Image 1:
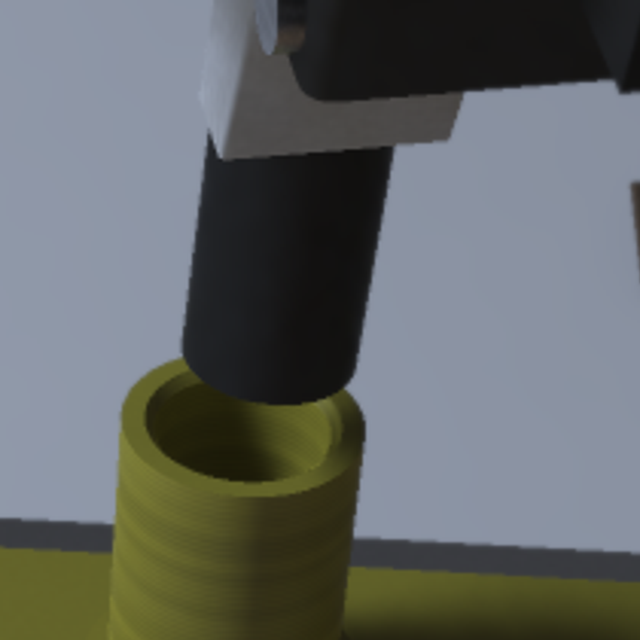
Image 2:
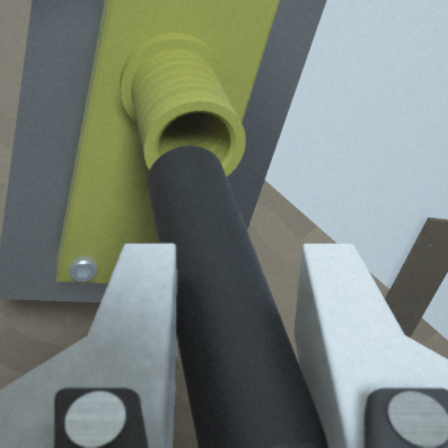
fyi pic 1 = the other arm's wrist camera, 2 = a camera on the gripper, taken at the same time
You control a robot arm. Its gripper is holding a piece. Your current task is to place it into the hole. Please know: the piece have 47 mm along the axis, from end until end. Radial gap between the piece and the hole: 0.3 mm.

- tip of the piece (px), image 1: [269, 353]
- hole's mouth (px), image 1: [243, 421]
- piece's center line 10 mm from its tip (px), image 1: [288, 228]
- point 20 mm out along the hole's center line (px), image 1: [265, 177]
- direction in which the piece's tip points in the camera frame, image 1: [-0.09, 0.72, 0.69]
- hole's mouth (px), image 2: [195, 147]
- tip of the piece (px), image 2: [185, 178]
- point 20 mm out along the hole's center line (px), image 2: [222, 221]
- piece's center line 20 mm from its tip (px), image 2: [212, 271]
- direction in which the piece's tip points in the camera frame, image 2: [-0.20, -0.50, 0.84]
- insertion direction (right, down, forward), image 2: [-0.20, -0.46, 0.86]
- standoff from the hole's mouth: 8 mm
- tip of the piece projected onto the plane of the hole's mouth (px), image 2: [177, 151]
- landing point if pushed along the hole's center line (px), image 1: [260, 447]

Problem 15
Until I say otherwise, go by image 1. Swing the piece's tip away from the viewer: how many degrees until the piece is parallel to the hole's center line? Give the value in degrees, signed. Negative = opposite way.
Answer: 1

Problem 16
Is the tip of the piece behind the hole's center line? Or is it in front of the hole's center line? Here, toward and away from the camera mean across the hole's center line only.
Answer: in front
